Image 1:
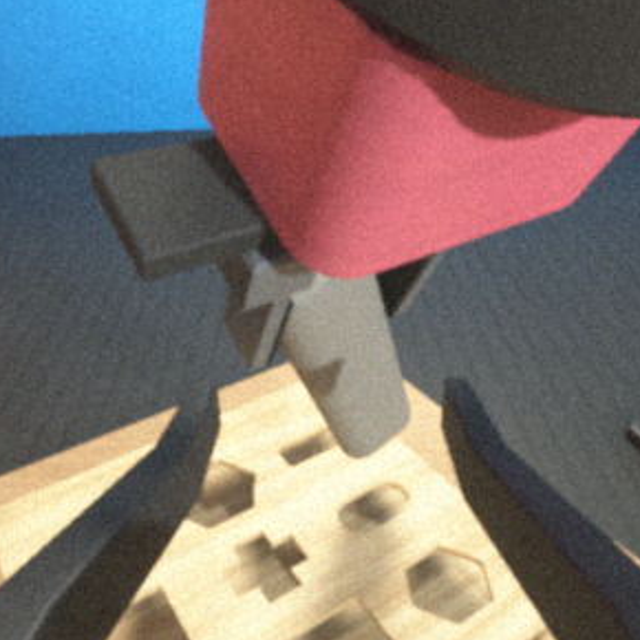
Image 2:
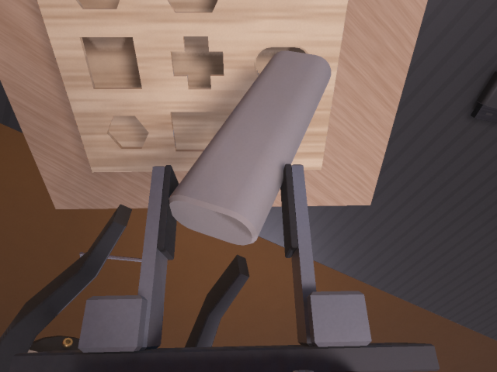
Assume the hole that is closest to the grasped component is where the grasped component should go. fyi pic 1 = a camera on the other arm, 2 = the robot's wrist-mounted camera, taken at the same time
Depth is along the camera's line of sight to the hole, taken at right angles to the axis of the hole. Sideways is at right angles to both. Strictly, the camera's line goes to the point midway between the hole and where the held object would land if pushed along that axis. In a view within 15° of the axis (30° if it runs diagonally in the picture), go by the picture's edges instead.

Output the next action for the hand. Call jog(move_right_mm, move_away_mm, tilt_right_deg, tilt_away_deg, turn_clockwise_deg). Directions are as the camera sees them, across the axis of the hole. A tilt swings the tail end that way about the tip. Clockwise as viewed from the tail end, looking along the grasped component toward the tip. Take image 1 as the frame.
jog(0.5, -7.9, 10, 26, 0)
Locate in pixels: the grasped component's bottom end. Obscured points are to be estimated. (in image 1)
[374, 427]
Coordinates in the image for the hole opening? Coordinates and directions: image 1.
[373, 505]
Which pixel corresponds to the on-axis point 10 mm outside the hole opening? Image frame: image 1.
[374, 488]
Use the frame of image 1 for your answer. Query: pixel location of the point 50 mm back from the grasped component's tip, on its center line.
[347, 362]
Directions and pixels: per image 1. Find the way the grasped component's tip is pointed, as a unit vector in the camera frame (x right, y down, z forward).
[0.22, 0.43, 0.87]
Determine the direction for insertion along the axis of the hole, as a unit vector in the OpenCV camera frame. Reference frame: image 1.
[0.02, 0.78, 0.62]
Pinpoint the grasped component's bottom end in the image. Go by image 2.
[300, 68]
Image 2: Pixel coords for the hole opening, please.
[282, 63]
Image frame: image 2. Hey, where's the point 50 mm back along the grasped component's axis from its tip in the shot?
[264, 130]
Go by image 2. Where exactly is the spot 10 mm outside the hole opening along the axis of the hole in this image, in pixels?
[284, 68]
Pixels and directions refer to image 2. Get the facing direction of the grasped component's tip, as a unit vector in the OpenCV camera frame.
[0.38, -0.70, 0.61]
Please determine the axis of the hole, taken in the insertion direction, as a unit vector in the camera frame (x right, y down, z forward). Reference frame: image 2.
[-0.03, -0.57, 0.82]
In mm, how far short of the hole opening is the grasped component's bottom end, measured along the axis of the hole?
34.3 mm
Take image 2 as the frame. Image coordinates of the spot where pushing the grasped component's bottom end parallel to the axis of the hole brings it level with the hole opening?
[290, 52]
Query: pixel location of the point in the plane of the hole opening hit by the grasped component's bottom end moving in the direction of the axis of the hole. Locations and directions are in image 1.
[372, 490]
